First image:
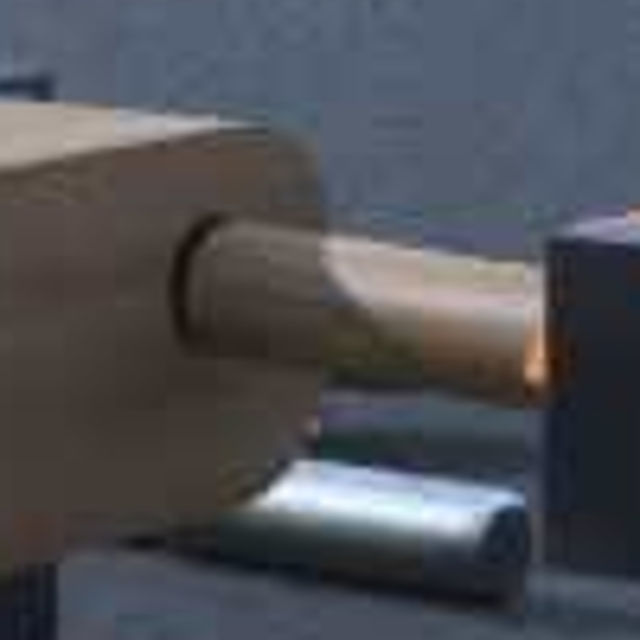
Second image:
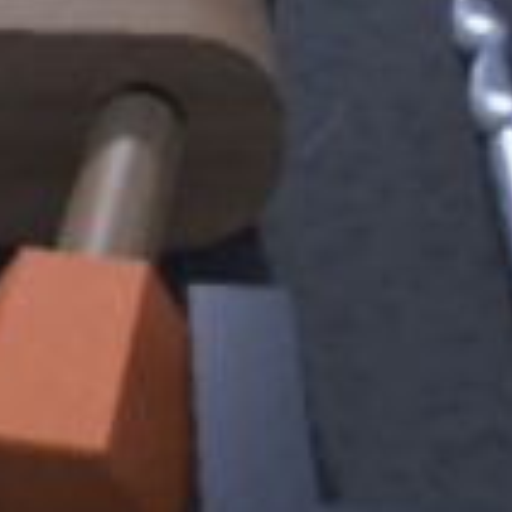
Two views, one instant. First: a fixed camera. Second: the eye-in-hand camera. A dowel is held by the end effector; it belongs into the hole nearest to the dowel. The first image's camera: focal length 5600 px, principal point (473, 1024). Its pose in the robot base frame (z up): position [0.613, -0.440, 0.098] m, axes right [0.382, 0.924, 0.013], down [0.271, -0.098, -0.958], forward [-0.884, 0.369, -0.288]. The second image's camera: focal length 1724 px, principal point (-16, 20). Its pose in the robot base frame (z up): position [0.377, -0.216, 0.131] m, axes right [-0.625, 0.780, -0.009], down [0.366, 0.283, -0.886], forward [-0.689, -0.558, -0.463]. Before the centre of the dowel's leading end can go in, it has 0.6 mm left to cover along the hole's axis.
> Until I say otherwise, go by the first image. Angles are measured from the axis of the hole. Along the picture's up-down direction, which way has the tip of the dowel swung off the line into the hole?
Upward
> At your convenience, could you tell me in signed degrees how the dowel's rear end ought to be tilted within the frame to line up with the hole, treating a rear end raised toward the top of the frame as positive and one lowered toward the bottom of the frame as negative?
+2°
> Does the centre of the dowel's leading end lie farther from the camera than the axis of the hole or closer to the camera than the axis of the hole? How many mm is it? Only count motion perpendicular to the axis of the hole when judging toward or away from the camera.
0.0 mm
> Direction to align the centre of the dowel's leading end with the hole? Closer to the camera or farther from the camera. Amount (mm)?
0.0 mm
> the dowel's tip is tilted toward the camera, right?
no
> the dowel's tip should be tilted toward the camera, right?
yes
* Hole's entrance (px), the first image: (210, 284)
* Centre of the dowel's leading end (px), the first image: (217, 286)
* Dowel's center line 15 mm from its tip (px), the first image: (374, 313)
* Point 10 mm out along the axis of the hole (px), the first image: (326, 298)
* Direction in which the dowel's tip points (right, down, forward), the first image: [-0.75, -0.21, 0.63]
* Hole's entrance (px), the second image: (140, 121)
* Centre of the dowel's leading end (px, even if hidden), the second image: (140, 124)
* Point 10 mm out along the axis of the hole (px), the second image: (141, 170)
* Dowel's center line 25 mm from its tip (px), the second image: (105, 257)
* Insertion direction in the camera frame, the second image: [0.07, -0.46, 0.88]
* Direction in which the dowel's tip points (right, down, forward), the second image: [0.21, -0.46, 0.86]
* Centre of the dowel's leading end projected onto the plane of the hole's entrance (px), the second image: (140, 121)
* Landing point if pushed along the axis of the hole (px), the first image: (210, 285)
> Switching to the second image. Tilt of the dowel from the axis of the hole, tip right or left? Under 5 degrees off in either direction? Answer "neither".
Right
